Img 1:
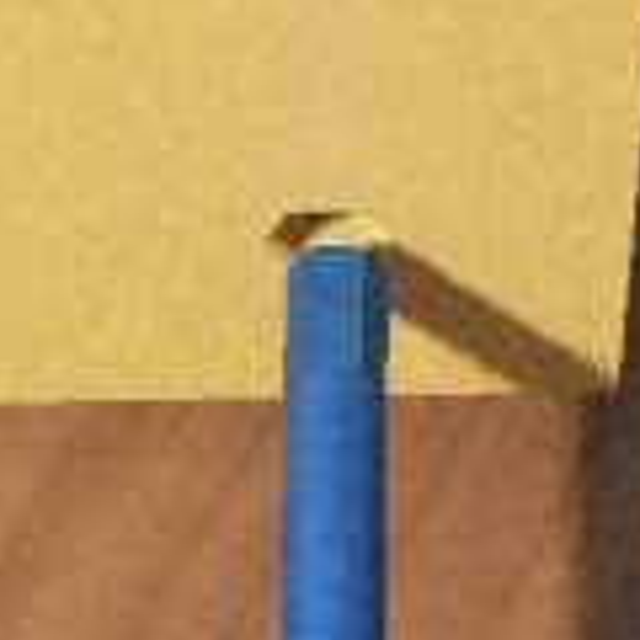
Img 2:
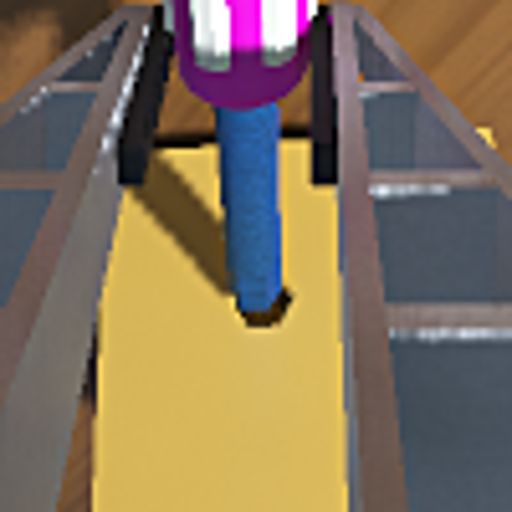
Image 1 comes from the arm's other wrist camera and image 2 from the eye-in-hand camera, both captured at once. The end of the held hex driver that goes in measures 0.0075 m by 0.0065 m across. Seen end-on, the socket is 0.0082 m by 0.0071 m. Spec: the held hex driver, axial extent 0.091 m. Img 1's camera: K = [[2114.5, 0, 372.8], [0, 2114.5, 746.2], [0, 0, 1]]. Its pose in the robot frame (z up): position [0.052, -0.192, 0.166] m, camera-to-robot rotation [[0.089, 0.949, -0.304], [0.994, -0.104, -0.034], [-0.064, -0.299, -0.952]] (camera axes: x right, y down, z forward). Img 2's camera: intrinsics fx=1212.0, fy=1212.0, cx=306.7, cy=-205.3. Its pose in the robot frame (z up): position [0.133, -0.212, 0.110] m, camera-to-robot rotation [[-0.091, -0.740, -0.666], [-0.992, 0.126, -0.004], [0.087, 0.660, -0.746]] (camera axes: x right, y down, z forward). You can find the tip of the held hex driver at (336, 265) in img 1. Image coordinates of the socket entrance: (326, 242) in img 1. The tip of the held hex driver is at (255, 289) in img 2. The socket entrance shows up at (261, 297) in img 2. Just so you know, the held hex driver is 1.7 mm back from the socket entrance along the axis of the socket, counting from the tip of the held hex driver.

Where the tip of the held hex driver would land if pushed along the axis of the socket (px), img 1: (337, 244)
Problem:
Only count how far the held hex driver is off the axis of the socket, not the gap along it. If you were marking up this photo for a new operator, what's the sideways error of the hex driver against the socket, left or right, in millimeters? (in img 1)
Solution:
Right, 0.8 mm
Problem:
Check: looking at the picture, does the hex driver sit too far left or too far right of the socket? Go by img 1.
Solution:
Too far right
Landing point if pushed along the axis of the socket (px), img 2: (255, 295)
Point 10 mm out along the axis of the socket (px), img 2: (259, 261)
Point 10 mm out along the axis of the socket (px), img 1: (323, 365)
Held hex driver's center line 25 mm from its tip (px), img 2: (249, 186)
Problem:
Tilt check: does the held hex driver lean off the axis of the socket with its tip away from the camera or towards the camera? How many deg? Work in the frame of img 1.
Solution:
2° towards
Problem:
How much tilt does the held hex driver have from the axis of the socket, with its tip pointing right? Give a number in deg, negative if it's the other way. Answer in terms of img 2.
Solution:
0
